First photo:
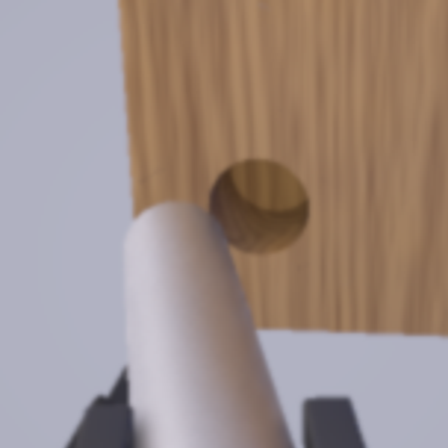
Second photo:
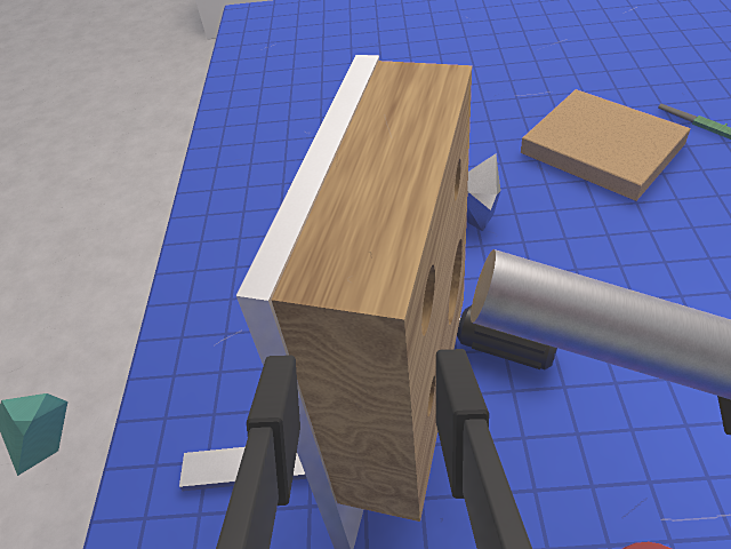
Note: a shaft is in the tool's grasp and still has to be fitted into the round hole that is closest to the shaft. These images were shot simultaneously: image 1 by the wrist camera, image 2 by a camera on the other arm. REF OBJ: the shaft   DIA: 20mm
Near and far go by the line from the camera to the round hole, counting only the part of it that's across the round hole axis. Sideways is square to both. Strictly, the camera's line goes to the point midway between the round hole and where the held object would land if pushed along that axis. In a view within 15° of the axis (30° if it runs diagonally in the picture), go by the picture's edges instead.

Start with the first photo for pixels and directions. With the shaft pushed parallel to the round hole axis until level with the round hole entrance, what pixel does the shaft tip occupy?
[191, 224]
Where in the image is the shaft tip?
[175, 251]
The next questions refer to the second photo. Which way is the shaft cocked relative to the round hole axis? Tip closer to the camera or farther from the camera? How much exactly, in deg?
Closer, 12.8°
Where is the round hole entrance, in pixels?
[428, 300]
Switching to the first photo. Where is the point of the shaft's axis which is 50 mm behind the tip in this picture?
[196, 365]
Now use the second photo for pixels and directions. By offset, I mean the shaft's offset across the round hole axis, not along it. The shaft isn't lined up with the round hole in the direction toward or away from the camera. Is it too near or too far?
Too near
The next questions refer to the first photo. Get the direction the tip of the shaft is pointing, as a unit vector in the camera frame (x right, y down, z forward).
[-0.11, -0.34, 0.93]
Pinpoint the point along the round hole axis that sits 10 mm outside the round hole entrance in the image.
[251, 224]
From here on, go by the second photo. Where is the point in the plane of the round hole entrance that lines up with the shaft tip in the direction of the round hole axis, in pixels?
[424, 278]
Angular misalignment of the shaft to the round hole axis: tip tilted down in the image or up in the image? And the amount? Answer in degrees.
Up, 8.8°
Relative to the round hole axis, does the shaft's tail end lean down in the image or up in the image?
Down
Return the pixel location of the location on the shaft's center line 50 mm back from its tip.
[666, 340]
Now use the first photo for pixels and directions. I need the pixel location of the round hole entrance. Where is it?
[258, 207]
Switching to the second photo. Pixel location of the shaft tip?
[482, 285]
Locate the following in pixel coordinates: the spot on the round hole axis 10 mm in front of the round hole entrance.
[463, 305]
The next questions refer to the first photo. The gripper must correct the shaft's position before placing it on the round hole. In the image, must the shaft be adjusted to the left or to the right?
To the right
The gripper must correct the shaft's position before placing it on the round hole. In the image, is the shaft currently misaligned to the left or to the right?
To the left
